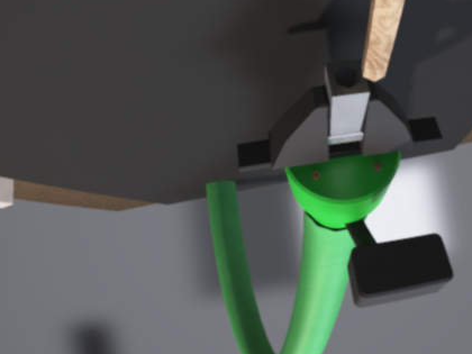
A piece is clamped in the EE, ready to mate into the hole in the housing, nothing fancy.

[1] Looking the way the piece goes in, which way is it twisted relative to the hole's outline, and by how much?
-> Clockwise, 7.1°

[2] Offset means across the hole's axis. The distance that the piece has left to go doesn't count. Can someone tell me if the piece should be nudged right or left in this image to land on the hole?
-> It should be nudged left.

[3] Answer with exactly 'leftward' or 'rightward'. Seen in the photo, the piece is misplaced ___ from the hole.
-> rightward
